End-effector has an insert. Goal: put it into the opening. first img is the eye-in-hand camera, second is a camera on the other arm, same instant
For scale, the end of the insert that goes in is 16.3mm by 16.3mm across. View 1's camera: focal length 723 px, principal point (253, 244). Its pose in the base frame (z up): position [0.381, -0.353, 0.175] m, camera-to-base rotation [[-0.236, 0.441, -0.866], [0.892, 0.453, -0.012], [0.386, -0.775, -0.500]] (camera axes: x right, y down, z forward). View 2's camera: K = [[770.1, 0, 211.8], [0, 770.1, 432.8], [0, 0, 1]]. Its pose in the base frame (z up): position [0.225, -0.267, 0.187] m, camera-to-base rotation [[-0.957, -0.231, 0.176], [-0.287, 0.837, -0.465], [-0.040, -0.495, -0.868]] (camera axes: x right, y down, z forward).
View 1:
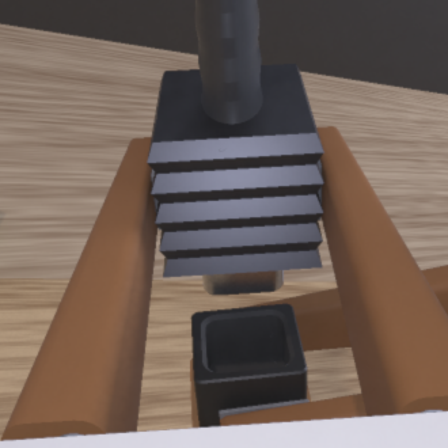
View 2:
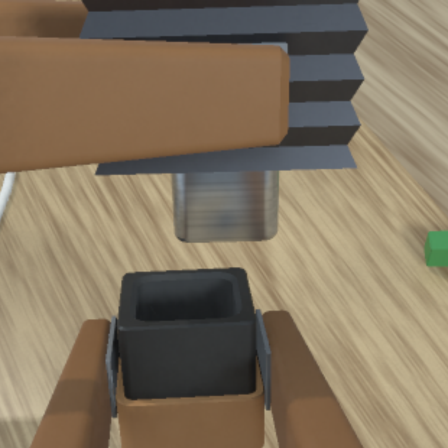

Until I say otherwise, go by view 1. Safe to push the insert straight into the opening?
No. Turn the insert 2.9° counterclockwise, as seen from its tail end. Move the insert 7 mm towards the camera. Then push it straight in.
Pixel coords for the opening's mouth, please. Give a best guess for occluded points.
(246, 339)
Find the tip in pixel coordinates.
(242, 271)
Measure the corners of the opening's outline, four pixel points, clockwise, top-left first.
(204, 318), (281, 310), (292, 363), (207, 371)
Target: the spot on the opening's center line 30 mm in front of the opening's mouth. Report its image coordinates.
(238, 217)
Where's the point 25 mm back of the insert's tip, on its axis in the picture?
(236, 164)
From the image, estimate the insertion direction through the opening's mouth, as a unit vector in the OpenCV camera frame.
[0.04, 0.84, 0.55]
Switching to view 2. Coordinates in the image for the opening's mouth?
(185, 295)
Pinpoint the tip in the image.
(225, 224)
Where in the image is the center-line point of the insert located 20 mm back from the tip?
(223, 93)
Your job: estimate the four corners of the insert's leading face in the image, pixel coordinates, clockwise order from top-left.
(179, 209), (270, 207), (276, 240), (176, 243)
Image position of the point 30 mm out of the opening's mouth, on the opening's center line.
(176, 112)
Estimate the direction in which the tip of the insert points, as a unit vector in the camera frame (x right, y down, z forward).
[0.03, 0.82, 0.57]
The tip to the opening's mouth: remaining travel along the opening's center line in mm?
12 mm
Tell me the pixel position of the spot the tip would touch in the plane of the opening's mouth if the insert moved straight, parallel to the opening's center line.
(226, 294)
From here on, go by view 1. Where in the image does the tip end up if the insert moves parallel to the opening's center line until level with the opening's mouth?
(245, 318)
